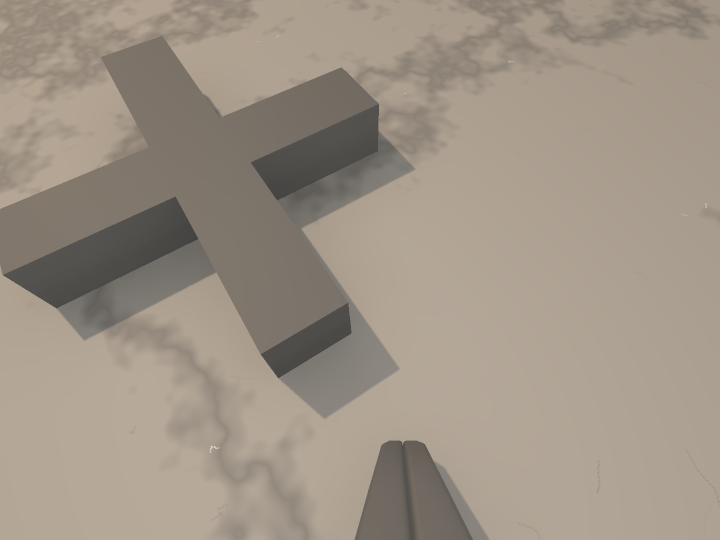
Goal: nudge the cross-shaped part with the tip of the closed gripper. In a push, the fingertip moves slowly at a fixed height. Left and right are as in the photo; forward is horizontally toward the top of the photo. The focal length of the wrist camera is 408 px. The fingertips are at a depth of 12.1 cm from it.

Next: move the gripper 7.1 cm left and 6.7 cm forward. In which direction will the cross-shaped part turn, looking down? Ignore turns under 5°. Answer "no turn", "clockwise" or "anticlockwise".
clockwise

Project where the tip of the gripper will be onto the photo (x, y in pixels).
[208, 258]

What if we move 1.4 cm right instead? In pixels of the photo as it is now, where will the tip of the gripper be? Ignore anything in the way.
[449, 448]

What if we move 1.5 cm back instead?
[405, 507]

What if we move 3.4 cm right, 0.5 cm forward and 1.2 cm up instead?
[529, 423]
